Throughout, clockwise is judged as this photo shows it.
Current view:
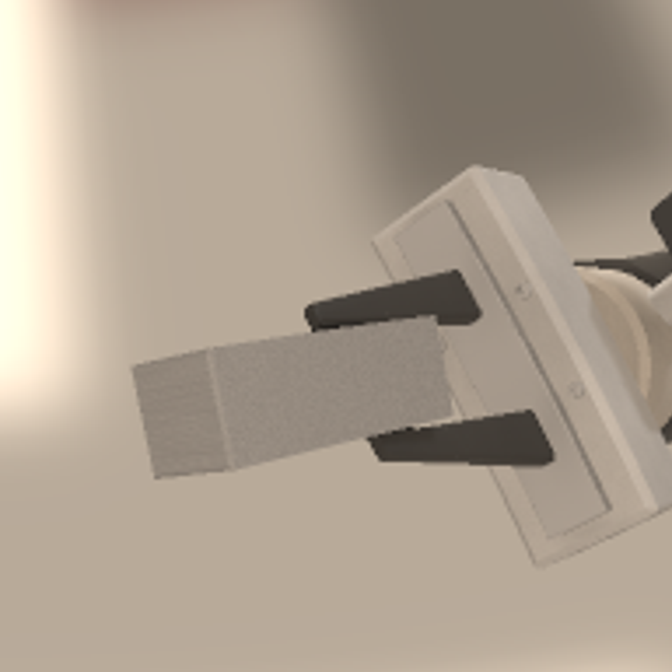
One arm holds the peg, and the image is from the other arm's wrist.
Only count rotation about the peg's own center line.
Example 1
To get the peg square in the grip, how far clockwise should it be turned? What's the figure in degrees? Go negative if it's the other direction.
-21
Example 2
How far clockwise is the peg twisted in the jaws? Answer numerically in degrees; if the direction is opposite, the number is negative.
21
